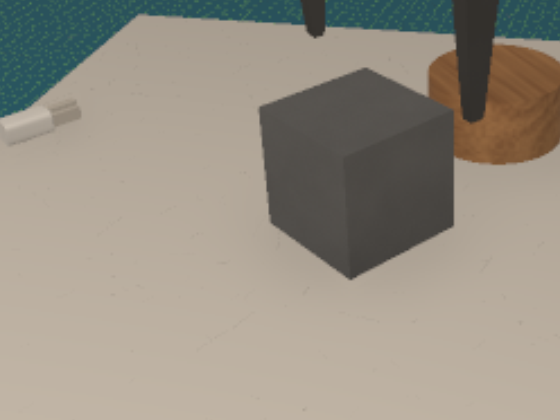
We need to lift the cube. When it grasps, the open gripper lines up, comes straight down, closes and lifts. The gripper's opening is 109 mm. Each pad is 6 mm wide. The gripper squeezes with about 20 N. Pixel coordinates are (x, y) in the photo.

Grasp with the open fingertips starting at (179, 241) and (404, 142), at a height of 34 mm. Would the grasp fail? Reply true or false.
true
